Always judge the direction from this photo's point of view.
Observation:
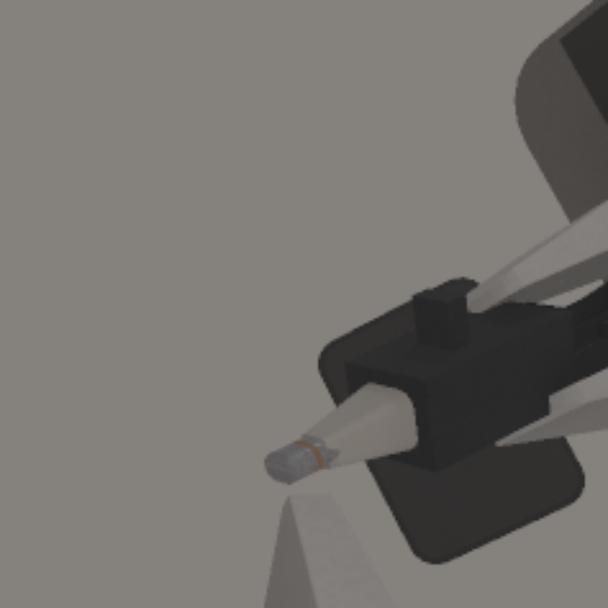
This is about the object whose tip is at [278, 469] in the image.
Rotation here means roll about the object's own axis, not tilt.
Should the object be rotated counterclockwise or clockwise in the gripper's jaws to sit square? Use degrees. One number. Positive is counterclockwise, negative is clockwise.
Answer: 32

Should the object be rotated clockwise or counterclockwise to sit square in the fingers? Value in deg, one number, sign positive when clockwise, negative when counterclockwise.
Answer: -32
